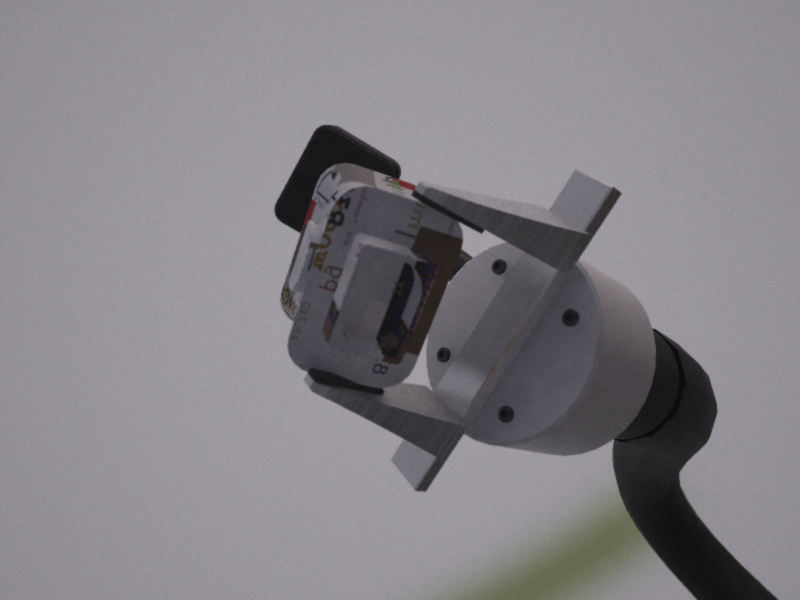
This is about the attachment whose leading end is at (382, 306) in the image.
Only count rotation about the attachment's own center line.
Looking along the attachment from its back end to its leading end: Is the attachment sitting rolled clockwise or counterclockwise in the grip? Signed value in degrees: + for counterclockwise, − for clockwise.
-11
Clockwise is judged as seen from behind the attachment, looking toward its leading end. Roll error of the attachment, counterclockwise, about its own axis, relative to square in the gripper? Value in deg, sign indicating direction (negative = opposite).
-11
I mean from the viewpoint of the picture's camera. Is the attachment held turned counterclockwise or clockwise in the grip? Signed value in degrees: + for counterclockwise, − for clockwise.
+11
